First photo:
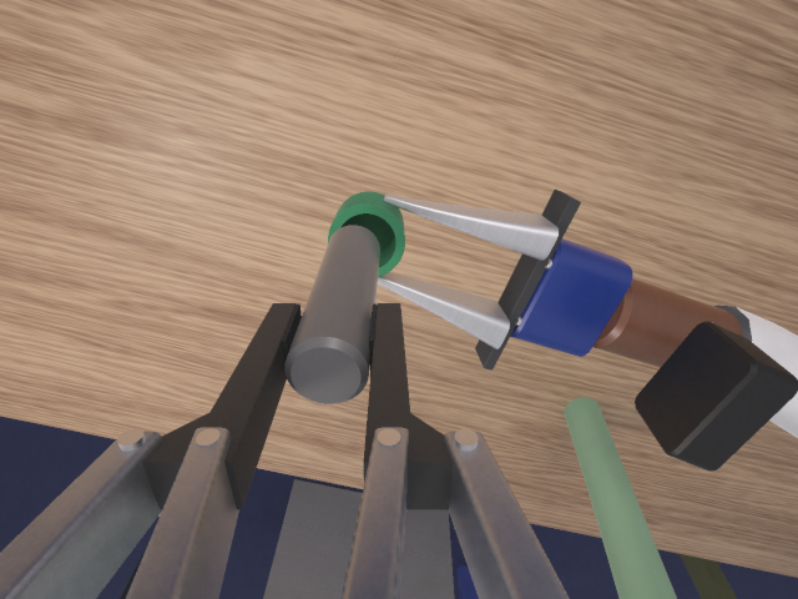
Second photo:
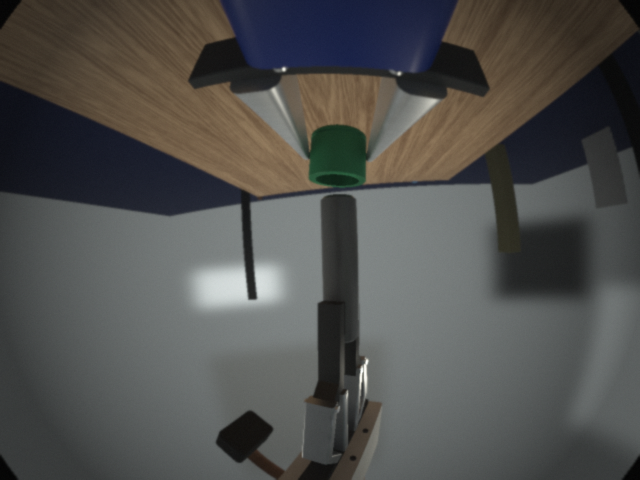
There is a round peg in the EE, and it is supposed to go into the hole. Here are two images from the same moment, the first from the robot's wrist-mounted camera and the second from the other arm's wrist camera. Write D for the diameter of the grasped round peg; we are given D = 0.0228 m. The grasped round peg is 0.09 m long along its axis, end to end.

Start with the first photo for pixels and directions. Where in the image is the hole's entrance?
(366, 242)
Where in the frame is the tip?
(354, 248)
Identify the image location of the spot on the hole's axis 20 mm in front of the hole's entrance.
(364, 256)
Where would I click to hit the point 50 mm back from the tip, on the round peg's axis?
(342, 303)
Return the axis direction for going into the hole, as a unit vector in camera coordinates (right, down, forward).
[-0.01, -0.40, 0.92]
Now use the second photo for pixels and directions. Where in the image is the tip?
(338, 197)
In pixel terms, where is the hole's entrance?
(337, 180)
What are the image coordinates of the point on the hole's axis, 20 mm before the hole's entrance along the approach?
(335, 212)
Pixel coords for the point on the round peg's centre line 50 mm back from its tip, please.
(340, 277)
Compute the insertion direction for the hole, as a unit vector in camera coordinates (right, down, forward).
[0.06, -1.00, 0.01]
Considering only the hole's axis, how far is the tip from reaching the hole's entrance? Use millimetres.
9.7 mm
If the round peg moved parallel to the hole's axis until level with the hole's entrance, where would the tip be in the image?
(338, 182)
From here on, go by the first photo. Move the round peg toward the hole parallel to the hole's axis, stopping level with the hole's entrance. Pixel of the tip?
(356, 241)
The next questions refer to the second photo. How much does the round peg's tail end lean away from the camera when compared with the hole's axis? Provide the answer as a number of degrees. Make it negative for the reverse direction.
-1.0
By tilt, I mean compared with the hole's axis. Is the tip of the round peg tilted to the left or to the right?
The tip is tilted to the left.
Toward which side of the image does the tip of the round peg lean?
Left
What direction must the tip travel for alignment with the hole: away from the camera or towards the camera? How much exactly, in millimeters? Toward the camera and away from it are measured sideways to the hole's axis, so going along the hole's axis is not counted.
towards, 4.6 mm
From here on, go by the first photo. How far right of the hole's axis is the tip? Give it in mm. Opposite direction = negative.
-4.7
